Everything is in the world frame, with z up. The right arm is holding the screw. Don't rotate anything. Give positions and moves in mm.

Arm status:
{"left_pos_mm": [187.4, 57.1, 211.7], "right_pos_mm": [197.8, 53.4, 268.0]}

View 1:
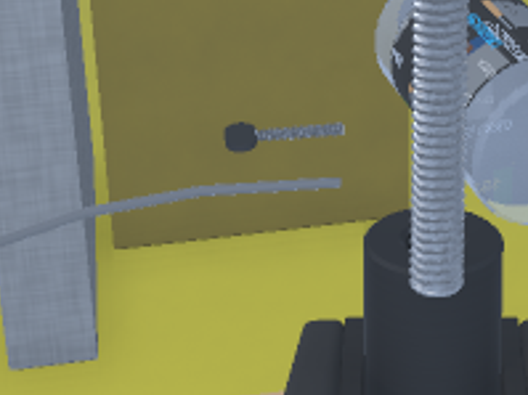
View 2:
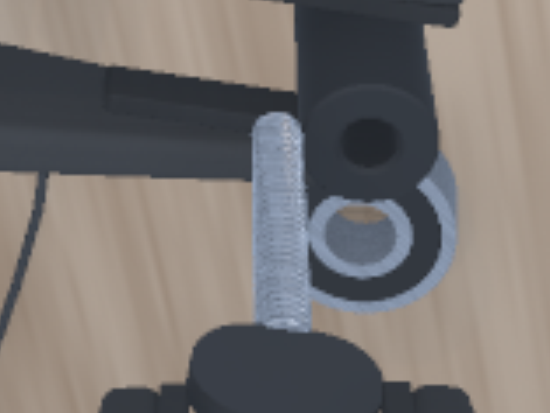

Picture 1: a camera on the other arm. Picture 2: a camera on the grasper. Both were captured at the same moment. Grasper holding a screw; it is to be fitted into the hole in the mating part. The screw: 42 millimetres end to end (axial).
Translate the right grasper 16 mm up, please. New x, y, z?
[197.8, 53.4, 284.0]
